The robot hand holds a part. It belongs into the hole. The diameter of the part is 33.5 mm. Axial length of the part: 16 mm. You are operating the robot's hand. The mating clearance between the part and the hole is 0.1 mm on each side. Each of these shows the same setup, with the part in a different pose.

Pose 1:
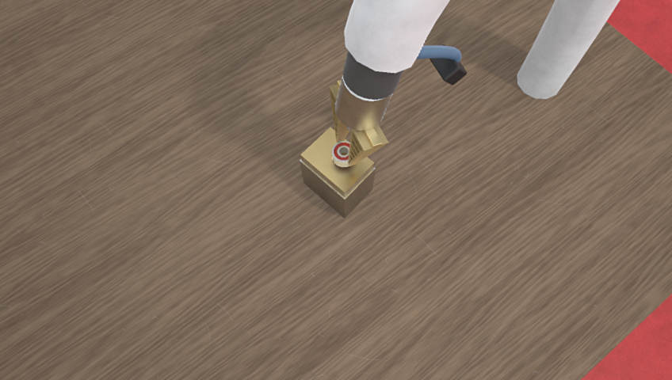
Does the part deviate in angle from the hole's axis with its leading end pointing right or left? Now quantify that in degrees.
right, 2 degrees
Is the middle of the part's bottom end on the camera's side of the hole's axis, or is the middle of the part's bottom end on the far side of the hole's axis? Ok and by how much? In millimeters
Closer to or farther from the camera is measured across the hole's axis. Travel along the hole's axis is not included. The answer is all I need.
camera's side, 3 mm
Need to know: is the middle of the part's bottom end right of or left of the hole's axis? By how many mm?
0 mm
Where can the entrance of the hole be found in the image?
x=344, y=157
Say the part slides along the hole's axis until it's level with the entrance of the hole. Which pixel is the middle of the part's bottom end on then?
x=344, y=159
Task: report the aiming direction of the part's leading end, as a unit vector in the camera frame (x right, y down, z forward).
[0.05, 0.40, 0.91]

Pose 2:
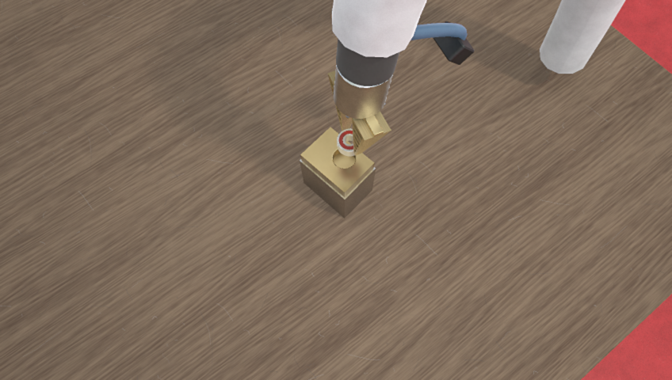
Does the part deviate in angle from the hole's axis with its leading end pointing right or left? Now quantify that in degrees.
right, 1 degree
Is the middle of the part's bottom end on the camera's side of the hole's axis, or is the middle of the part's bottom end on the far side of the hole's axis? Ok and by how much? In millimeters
camera's side, 1 mm
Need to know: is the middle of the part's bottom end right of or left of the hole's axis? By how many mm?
right, 7 mm
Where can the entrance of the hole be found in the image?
x=344, y=157
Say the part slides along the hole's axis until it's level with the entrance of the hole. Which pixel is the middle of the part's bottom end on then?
x=349, y=158
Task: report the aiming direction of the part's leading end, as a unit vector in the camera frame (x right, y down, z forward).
[0.03, 0.33, 0.94]
